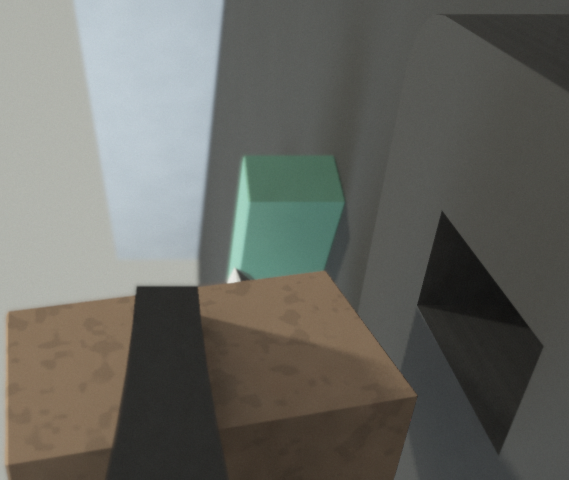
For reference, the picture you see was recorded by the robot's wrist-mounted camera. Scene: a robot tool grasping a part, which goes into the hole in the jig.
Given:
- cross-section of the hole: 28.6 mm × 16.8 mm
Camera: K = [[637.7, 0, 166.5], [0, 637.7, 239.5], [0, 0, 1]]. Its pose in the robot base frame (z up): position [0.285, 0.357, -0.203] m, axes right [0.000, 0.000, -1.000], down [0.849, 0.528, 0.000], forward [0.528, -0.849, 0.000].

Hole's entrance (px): (467, 321)
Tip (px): (359, 366)
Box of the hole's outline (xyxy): [416, 209, 543, 456]
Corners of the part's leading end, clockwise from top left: (328, 273), (418, 395), (395, 475), (316, 346)
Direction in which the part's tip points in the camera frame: [0.98, -0.11, 0.17]
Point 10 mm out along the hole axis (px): (389, 321)
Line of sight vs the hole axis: 65°
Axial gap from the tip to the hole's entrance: 10.2 mm
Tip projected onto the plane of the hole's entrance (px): (428, 366)

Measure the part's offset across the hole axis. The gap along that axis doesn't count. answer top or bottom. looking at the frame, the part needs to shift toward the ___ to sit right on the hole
top

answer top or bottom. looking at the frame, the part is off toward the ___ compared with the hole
bottom

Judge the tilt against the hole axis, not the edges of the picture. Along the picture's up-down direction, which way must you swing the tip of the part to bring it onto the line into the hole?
Downward

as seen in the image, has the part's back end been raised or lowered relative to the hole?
it's been lowered.

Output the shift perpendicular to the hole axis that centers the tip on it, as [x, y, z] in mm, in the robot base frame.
[-13.4, 6.0, 0.0]

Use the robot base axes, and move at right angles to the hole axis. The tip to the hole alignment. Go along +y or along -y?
+y

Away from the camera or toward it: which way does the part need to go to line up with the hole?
toward

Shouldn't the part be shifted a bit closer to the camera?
Yes

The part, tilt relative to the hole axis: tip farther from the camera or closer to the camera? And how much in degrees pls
Farther, 9°

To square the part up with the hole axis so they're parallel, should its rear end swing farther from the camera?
Yes

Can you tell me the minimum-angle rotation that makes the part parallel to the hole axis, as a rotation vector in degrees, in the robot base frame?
[12, 0, 0]

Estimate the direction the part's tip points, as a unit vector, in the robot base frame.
[0.00, -0.21, -0.98]

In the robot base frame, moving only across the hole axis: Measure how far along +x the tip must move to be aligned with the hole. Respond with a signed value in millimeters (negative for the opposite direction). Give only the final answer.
-13.4
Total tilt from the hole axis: 12°
